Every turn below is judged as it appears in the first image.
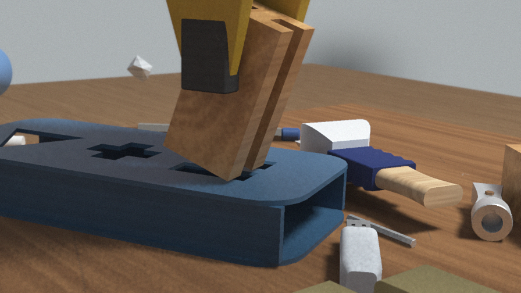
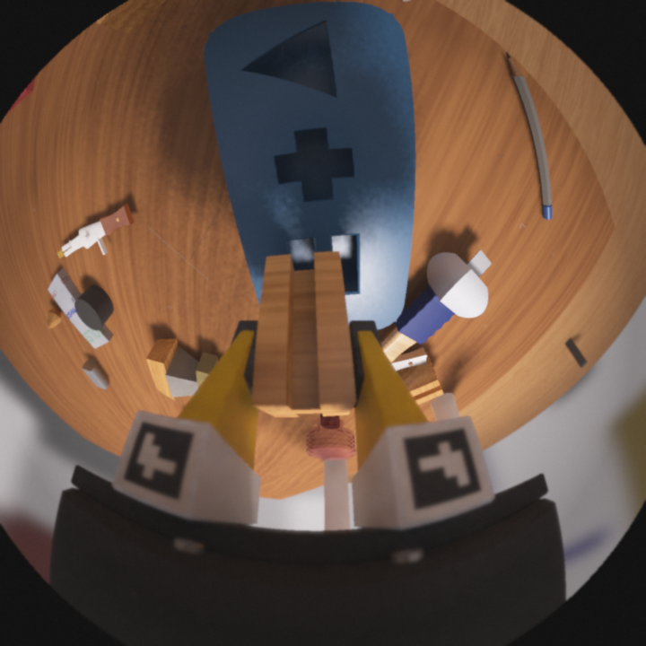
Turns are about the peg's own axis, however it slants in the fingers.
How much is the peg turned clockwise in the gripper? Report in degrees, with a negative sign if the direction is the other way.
-3

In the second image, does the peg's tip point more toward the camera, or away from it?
Away

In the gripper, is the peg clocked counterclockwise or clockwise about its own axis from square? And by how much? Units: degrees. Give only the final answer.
3° counterclockwise
